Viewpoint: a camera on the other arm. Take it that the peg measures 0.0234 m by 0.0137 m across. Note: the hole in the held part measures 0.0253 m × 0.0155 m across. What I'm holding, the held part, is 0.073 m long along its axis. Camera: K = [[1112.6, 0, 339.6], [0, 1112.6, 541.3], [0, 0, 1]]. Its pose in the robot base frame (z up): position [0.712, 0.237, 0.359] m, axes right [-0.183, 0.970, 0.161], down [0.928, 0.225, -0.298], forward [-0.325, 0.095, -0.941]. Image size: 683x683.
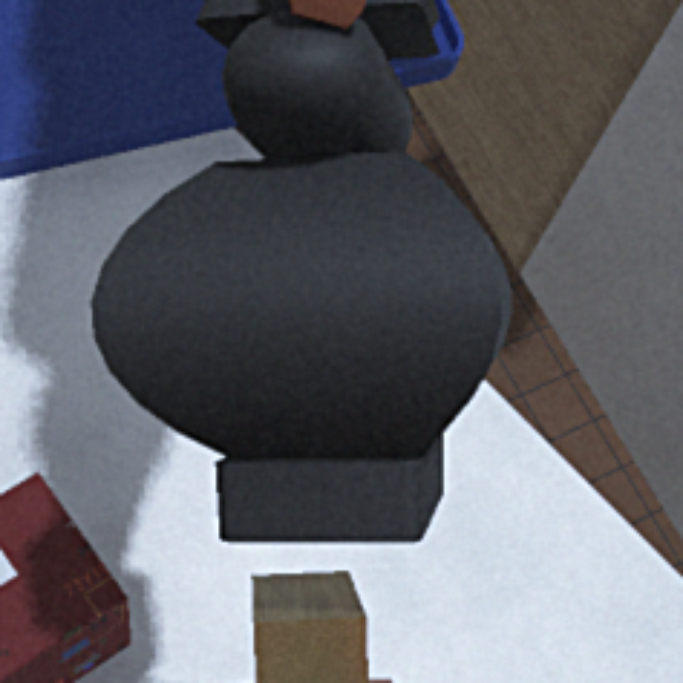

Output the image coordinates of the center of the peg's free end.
[304, 594]
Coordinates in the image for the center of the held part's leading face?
[342, 515]
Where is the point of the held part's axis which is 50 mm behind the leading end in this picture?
[327, 84]
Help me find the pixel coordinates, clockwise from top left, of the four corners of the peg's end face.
[251, 575], [348, 570], [367, 617], [252, 622]
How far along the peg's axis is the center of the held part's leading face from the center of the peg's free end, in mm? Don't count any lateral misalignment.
11 mm
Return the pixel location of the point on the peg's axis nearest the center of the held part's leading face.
[302, 509]
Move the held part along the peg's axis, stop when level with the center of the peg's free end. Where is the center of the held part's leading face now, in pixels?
[344, 602]
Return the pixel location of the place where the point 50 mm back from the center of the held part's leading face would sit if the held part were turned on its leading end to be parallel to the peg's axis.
[331, 83]
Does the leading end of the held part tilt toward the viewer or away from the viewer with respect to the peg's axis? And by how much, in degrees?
toward, 0.2 degrees
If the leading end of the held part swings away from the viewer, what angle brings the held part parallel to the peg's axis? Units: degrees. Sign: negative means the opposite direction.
+0.2
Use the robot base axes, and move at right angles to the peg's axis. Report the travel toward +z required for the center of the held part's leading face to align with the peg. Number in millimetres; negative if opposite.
-5
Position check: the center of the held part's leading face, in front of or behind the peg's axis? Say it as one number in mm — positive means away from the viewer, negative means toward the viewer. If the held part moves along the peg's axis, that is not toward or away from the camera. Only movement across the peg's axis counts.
-5
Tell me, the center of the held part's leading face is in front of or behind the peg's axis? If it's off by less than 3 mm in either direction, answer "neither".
in front
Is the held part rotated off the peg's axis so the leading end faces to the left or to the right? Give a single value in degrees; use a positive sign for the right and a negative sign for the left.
+0.5
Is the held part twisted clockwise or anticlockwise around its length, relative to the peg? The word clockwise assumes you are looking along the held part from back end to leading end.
clockwise
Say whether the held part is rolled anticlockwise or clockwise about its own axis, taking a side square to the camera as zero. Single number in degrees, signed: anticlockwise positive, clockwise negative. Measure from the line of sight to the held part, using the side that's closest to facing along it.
-9.9
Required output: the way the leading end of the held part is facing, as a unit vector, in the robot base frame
[0.83, 0.27, -0.48]
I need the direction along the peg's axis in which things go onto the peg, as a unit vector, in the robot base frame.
[0.83, 0.26, -0.49]
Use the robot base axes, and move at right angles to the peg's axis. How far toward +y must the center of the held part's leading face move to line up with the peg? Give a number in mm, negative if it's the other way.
-5
